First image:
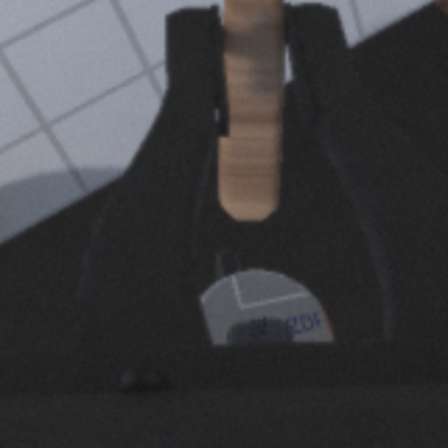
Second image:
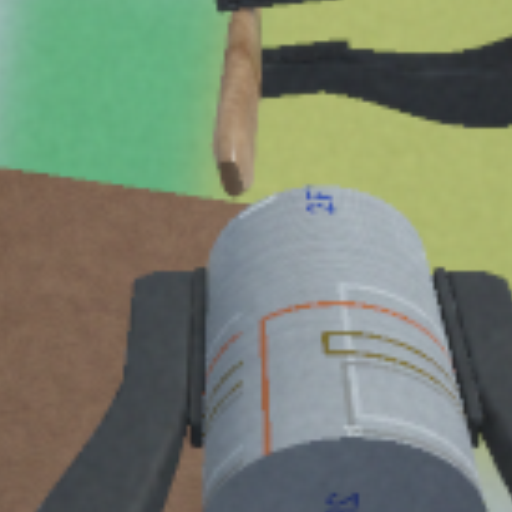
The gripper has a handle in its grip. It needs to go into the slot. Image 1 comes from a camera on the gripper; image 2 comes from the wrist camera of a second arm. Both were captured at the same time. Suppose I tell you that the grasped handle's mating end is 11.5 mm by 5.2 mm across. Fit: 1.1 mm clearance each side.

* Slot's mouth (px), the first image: (260, 336)
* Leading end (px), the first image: (249, 212)
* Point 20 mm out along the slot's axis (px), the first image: (257, 272)
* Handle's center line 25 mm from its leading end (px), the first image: (251, 128)
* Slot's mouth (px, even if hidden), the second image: (317, 267)
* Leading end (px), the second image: (231, 179)
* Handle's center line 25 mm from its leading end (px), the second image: (239, 94)
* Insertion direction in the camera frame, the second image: [0.00, 0.49, -0.87]
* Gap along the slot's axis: 21.3 mm
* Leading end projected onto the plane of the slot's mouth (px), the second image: (231, 275)
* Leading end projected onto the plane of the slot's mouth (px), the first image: (252, 280)

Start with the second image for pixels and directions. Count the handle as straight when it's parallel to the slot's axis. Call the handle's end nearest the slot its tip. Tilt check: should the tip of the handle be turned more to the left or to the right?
right

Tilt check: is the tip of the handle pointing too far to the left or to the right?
left

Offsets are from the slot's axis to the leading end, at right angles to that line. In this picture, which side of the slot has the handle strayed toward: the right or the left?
It has strayed toward the left.

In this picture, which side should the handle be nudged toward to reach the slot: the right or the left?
It should be nudged toward the right.

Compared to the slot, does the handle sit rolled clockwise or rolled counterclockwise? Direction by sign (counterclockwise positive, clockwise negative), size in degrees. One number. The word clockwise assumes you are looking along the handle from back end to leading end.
-12

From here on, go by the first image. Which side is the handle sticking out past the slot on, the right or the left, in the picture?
left

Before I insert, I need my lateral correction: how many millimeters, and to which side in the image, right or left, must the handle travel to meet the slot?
1.0 mm, right
